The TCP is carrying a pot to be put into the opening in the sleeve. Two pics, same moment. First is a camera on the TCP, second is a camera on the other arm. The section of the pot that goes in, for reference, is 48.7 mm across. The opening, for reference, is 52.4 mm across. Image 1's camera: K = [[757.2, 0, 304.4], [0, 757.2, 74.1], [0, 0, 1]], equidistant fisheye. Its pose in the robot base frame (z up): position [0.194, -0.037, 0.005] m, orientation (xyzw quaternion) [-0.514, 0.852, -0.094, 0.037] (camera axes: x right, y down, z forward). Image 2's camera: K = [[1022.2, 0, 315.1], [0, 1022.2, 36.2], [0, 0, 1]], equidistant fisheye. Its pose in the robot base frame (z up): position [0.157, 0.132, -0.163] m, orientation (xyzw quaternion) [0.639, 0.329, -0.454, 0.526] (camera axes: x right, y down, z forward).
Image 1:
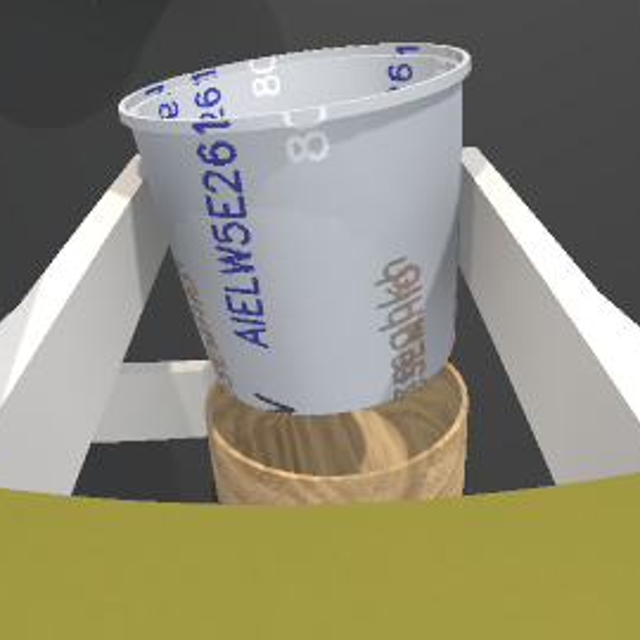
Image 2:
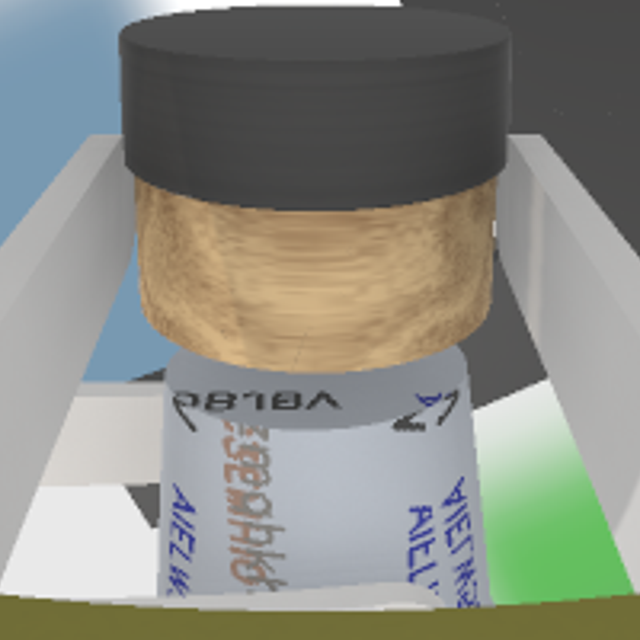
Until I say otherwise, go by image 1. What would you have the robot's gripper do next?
Swing the pot's back end 5° to the right, pivoting on its leading end. Then guide it straight in.
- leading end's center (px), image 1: (333,345)
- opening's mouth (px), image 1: (335,396)
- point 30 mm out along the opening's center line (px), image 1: (328,269)
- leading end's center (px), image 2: (315,364)
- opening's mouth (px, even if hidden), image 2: (315,293)
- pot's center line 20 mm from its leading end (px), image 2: (319,472)
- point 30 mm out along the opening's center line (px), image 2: (315,454)
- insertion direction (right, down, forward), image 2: [0.00, -0.99, -0.15]
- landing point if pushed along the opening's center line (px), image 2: (315,293)
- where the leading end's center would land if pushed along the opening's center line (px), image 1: (335,396)
